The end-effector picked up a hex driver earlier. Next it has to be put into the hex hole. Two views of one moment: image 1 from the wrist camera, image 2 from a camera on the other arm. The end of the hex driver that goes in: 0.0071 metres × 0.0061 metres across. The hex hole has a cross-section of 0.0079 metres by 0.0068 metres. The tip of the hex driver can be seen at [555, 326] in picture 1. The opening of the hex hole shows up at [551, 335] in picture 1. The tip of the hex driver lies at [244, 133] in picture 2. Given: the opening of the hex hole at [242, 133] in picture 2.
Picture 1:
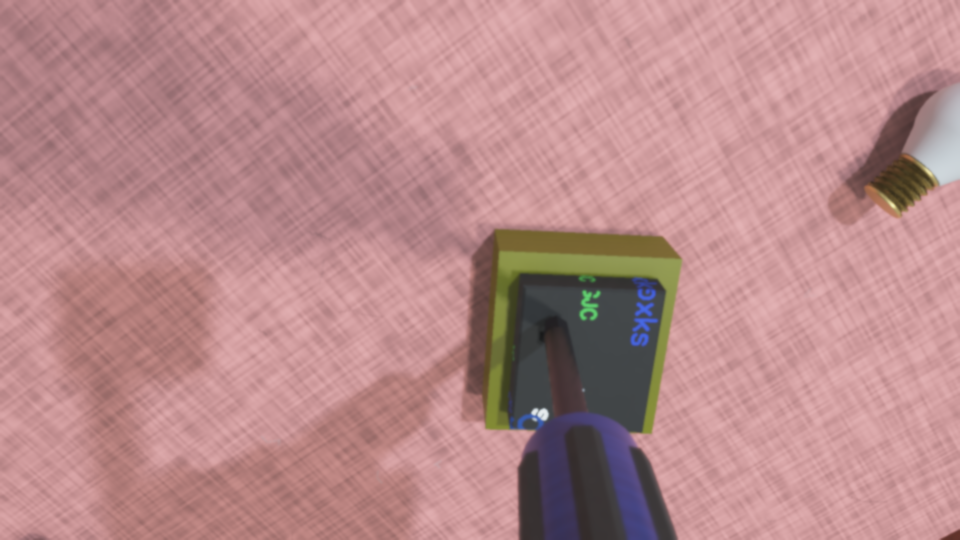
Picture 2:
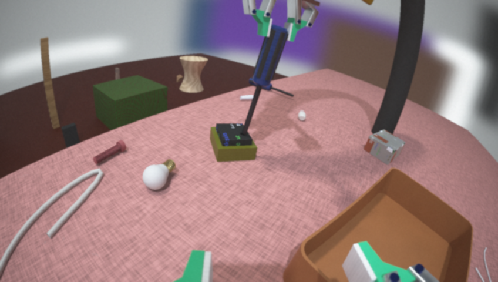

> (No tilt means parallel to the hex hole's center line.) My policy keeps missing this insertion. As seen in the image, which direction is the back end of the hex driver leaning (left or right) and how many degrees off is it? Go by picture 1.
Left, 3 degrees
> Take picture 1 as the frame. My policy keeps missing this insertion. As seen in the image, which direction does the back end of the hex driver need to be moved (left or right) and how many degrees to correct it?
Right, 3 degrees
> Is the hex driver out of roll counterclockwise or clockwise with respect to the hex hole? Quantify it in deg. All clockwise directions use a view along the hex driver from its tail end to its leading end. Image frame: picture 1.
0°
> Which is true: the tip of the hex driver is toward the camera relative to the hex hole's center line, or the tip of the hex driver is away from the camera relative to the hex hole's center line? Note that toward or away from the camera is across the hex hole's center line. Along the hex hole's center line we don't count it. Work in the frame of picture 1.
toward
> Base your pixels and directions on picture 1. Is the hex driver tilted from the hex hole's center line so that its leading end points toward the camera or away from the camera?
away
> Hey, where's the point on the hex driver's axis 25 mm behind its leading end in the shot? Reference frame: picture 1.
[561, 360]
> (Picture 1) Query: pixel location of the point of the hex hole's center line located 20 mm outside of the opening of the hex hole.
[562, 370]
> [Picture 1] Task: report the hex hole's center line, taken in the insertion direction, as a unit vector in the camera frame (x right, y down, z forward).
[-0.05, -0.37, 0.93]
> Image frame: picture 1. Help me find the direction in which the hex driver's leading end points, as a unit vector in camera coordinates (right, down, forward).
[0.04, -0.26, 0.97]
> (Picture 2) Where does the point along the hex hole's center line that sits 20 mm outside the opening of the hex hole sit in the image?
[245, 120]
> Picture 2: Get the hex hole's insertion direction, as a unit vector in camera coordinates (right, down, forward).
[-0.16, 0.86, 0.48]
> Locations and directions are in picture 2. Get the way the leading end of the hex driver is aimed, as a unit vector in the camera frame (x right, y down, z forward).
[-0.27, 0.80, 0.53]
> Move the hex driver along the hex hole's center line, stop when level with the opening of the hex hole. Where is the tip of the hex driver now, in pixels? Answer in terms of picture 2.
[243, 135]
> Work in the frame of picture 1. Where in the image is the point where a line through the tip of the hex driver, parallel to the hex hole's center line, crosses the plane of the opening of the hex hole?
[553, 321]
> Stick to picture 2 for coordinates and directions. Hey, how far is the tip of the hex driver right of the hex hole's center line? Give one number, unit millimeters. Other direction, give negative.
+2
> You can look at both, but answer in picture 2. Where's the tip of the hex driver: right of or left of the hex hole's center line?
right
